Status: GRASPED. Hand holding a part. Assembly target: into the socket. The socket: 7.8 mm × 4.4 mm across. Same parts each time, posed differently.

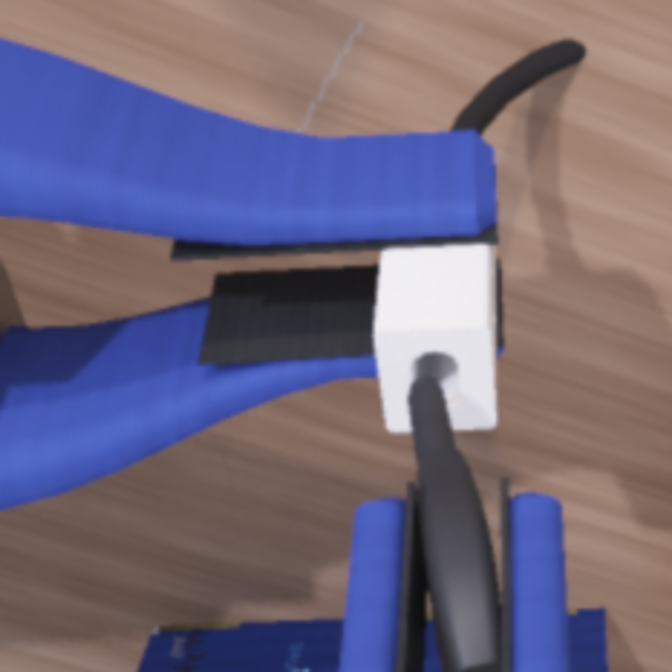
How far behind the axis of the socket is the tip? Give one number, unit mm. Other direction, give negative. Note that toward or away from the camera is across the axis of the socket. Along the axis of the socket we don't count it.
-1
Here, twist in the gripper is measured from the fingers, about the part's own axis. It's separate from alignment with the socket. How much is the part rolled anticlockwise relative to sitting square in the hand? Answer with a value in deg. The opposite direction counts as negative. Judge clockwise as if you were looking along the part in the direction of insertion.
0
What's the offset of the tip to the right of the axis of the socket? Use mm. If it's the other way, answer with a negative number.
-1
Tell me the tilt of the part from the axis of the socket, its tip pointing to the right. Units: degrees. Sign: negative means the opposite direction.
-10

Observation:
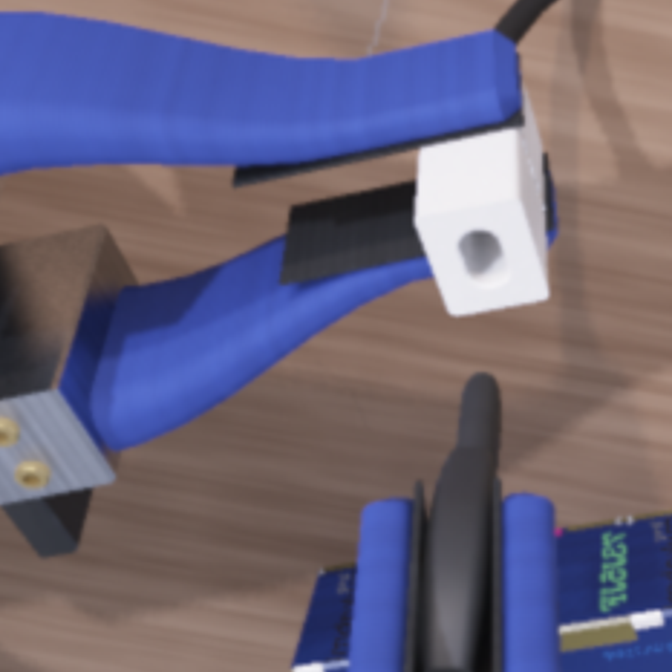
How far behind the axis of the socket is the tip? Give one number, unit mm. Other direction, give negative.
2
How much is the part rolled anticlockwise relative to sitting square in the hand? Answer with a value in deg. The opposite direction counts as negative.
0
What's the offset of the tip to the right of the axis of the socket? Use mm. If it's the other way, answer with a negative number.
0
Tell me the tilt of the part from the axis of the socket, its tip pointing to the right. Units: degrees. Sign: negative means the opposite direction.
4
